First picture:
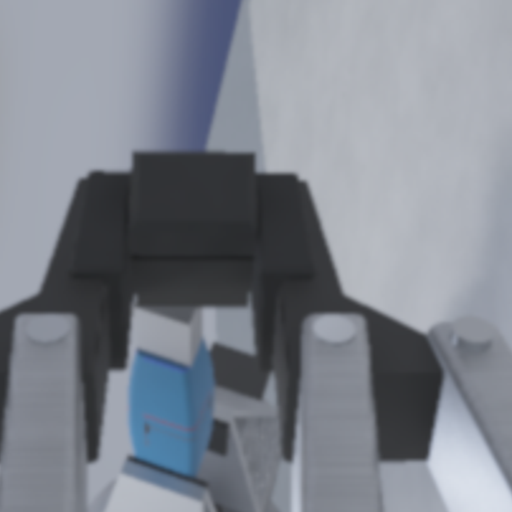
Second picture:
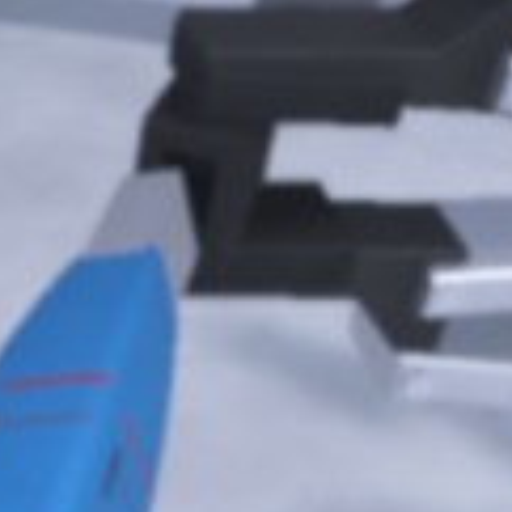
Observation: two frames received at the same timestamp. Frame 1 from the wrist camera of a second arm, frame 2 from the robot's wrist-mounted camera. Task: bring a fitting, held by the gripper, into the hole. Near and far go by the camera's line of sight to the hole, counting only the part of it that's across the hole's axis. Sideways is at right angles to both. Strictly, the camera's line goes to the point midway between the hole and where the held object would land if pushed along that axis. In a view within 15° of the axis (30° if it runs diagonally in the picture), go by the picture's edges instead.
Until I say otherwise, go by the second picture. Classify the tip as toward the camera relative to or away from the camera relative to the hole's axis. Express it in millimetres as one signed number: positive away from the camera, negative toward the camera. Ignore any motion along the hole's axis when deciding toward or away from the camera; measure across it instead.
-4

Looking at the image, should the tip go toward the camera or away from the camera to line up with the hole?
away

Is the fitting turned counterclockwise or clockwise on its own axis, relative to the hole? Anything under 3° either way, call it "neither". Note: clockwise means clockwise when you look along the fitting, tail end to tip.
counterclockwise
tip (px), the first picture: (167, 301)
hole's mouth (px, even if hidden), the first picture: (192, 270)
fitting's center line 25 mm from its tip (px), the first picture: (170, 366)
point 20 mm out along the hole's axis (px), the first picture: (192, 324)
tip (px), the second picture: (161, 213)
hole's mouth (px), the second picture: (184, 194)
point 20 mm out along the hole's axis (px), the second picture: (132, 292)
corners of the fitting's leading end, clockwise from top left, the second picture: (125, 176), (179, 169), (196, 249), (145, 254)
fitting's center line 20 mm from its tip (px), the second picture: (112, 326)
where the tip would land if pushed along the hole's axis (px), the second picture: (189, 164)
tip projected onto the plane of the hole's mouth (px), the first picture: (166, 270)

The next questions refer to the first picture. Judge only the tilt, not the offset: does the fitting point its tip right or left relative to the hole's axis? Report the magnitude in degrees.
0°
